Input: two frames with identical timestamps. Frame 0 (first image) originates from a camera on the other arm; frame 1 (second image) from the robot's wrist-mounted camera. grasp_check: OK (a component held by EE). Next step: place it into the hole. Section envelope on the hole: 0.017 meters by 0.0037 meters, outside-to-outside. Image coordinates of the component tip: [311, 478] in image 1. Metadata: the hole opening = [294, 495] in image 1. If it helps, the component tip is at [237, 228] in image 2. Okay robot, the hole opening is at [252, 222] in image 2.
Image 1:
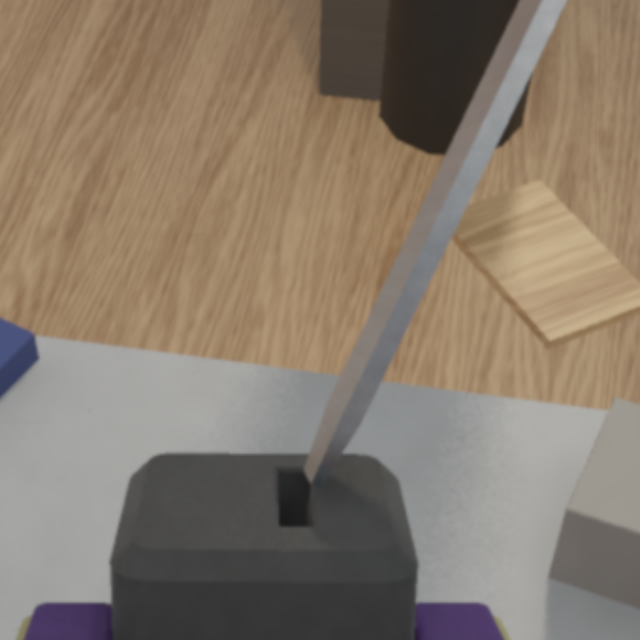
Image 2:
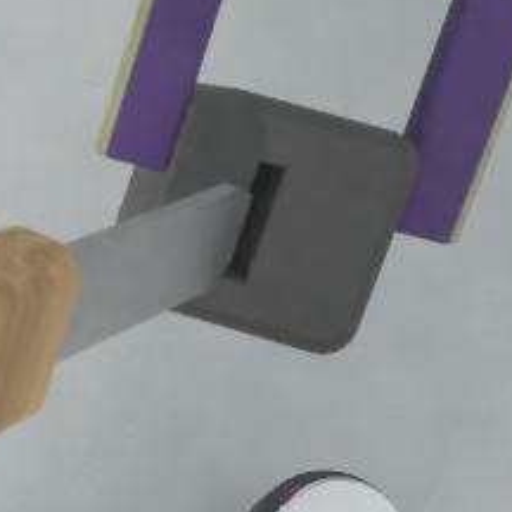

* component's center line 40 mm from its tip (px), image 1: [477, 134]
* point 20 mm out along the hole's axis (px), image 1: [298, 315]
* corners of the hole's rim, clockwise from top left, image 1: [277, 467], [309, 467], [313, 525], [278, 525]
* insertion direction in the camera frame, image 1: [0.00, 0.90, 0.44]
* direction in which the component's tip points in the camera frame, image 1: [-0.42, 0.88, 0.20]
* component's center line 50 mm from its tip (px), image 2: [76, 297]
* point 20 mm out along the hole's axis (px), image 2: [270, 235]
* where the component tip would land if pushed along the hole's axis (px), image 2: [236, 227]
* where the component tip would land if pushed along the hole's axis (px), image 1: [311, 490]
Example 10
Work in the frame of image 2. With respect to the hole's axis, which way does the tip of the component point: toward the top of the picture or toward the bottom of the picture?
up
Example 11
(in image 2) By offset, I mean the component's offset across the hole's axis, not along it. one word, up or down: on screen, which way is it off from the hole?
down
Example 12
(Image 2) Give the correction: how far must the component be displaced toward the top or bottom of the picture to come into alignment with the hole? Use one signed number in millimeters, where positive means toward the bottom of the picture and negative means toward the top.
-0.8 mm
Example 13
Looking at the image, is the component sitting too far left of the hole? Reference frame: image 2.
Yes
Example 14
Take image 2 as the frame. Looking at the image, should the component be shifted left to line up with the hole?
No
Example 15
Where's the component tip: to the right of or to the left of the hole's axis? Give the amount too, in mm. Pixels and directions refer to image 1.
right, 1.8 mm
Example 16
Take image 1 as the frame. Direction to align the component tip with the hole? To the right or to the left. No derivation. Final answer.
left
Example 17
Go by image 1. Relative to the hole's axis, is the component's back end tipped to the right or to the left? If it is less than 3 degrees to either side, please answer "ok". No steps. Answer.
right
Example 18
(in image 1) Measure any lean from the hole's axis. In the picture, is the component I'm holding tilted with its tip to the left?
Yes
